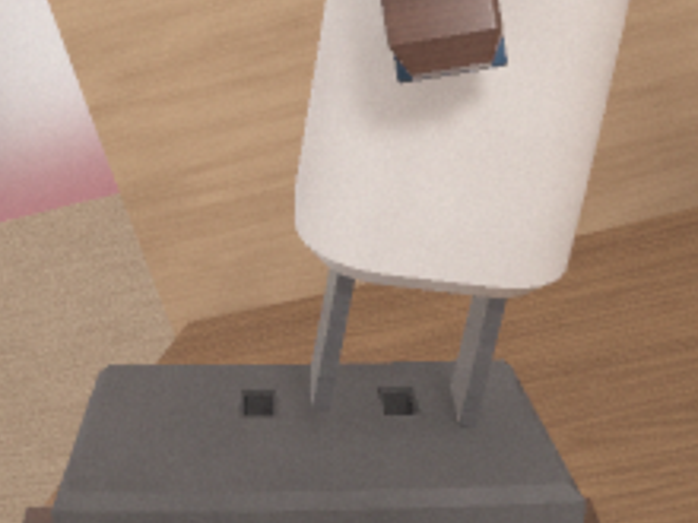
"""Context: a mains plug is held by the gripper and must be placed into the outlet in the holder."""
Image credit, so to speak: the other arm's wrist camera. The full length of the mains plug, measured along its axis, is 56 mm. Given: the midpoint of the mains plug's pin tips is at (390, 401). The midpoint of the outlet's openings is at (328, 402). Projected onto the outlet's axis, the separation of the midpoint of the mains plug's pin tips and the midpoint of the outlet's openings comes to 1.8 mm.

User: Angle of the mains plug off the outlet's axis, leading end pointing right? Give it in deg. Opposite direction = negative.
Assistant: -10
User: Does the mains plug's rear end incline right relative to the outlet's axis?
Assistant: yes
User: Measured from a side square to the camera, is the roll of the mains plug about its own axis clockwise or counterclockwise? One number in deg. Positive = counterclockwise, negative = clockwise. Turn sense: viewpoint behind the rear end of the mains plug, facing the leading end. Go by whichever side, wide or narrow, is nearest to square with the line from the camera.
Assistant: 11
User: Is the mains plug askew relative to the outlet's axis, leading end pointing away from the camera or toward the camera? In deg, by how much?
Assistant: away, 14 degrees
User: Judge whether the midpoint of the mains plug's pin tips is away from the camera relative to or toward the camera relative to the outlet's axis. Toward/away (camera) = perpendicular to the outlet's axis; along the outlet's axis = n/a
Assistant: toward
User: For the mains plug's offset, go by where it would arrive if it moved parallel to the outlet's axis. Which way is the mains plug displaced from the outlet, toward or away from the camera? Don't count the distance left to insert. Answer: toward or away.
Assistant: toward
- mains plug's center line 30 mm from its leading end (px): (458, 81)
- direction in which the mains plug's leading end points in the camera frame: [-0.13, 0.94, 0.33]
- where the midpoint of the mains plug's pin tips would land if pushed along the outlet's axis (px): (390, 421)
